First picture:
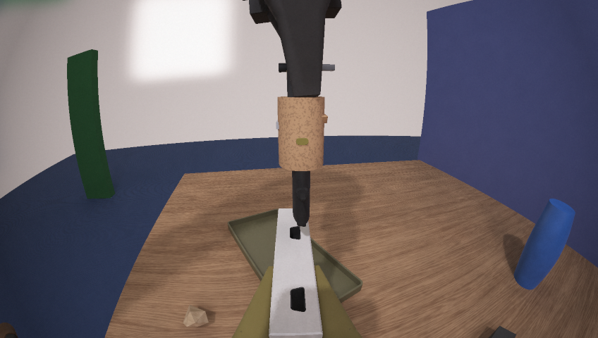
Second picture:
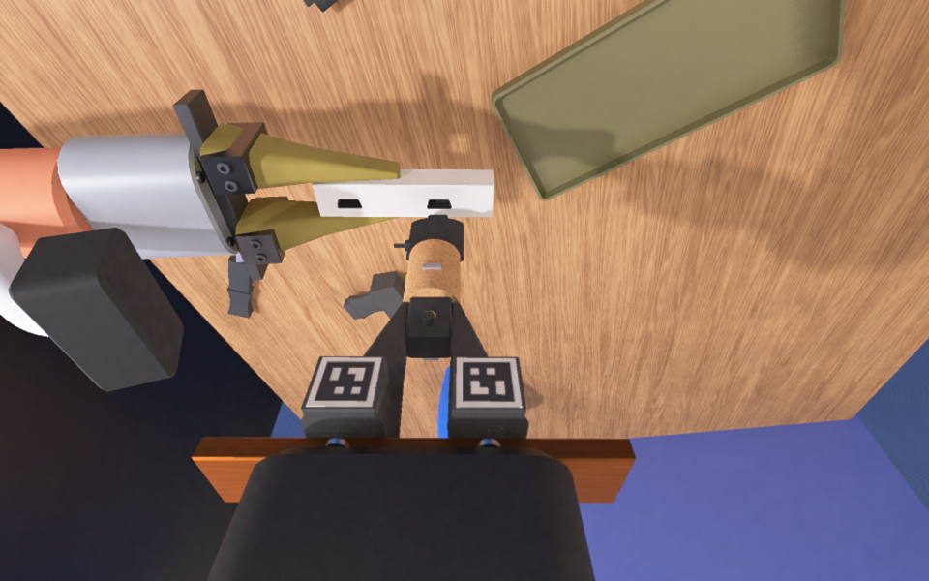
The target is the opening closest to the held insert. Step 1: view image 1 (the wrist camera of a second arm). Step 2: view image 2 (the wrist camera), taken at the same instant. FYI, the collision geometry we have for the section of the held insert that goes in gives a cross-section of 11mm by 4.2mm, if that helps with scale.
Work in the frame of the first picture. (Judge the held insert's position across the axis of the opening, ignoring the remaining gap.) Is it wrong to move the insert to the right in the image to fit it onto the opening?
Yes
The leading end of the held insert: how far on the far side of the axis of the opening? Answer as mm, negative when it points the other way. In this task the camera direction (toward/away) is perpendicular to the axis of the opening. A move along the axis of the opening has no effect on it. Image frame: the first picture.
0
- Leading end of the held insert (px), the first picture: (301, 221)
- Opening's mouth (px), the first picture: (295, 232)
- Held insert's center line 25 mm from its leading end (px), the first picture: (301, 174)
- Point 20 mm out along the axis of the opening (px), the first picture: (294, 198)
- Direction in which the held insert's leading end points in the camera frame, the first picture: [0.00, 0.94, 0.34]
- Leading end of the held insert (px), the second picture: (437, 218)
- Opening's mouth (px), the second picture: (439, 204)
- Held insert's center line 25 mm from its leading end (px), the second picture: (435, 250)
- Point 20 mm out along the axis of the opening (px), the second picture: (437, 228)
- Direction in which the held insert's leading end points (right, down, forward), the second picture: [0.00, -0.69, 0.72]
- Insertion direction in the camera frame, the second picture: [0.00, -0.69, 0.72]
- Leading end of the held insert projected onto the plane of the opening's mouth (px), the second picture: (438, 209)
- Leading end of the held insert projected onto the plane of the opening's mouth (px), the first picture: (301, 232)
